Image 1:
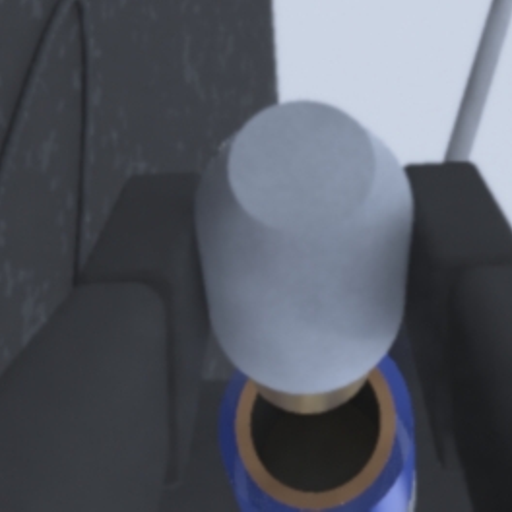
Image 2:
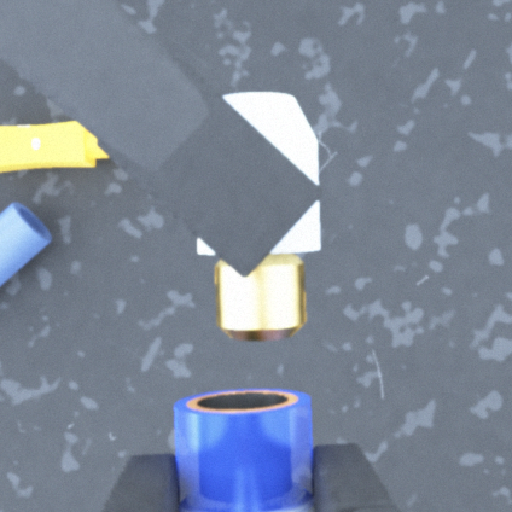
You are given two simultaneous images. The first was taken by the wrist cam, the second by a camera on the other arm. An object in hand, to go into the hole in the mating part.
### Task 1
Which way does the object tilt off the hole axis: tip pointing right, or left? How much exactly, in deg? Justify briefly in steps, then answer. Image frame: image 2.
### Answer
Tip at (261, 335)
30 mm back along its center line: (256, 152)
If it were straight, that would be at (254, 154)
The difference has a component of 1.5 px right
At about 6.07 px/mm, that's 1.5 / 6.07 = 0.2 mm
Its tail end leans asin(0.2 / 30) = 0° that way
Answer: 0°
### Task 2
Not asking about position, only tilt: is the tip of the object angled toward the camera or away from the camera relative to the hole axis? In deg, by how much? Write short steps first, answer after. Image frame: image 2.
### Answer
If it were straight, the object would be seen about 84° from end-on
It's seen about 81° from end-on
Its tail end leans 84 - 81 = 3° toward the camera, so its tip points away from the camera
Answer: away, 3°
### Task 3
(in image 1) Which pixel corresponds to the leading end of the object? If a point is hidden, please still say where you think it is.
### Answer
(308, 350)
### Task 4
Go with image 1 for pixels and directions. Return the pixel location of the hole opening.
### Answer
(315, 419)
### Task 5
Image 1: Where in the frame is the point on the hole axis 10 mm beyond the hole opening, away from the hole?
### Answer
(308, 385)
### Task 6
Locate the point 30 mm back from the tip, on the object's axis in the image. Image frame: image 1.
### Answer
(303, 213)
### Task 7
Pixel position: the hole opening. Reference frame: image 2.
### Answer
(242, 401)
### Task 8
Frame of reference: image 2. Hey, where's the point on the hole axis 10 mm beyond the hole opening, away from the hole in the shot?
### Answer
(240, 339)
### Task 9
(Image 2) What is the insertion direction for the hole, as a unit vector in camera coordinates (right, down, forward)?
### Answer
[0.04, 1.00, -0.04]
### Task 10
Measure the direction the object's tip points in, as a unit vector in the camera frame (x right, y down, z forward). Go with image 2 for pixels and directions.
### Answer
[0.03, 1.00, 0.02]
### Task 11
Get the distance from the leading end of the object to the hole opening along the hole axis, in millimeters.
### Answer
10.5 mm
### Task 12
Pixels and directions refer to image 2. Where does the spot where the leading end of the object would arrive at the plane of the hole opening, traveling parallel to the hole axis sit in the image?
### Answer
(264, 400)
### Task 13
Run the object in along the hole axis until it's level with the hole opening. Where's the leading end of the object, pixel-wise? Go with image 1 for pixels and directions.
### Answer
(315, 387)
